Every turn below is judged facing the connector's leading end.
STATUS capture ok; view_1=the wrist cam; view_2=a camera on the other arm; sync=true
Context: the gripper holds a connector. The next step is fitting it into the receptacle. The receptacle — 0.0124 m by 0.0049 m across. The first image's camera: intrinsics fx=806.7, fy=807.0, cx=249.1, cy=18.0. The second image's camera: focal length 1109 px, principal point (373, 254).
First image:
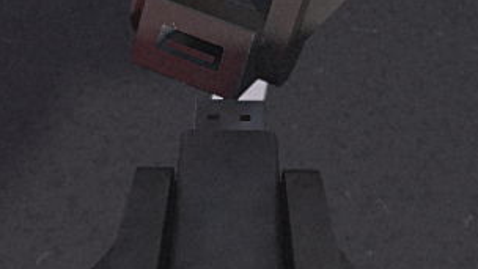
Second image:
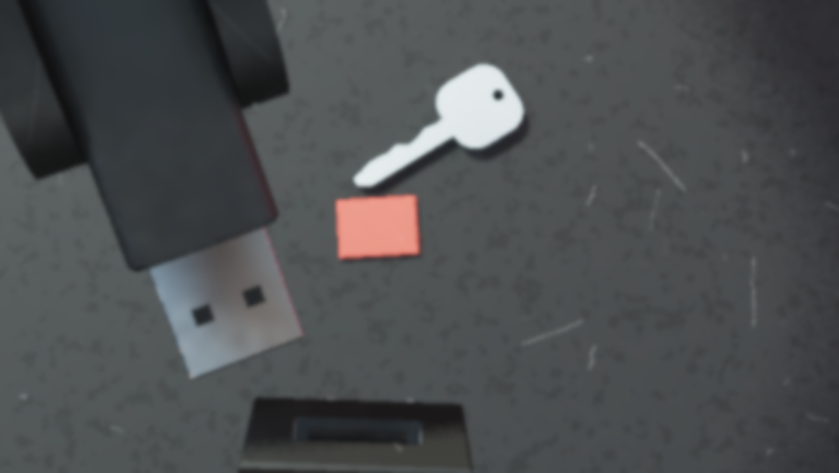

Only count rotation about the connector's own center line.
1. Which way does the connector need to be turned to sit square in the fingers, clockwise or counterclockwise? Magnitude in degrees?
0°
